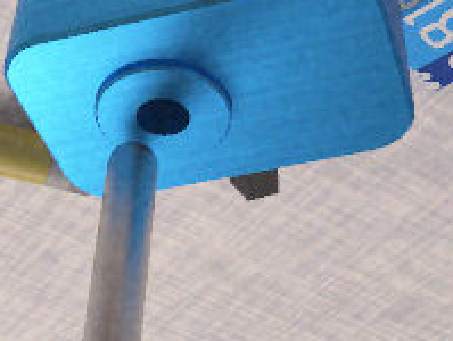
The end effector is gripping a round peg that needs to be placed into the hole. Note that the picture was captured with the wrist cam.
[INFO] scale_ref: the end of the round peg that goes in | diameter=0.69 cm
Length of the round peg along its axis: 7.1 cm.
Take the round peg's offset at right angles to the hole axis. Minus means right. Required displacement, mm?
-3.4 mm
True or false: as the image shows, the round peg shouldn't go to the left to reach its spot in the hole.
True
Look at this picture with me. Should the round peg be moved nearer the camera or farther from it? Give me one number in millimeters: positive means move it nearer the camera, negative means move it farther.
+5.2 mm
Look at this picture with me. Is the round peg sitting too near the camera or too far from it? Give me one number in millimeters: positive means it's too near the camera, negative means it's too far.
-5.2 mm
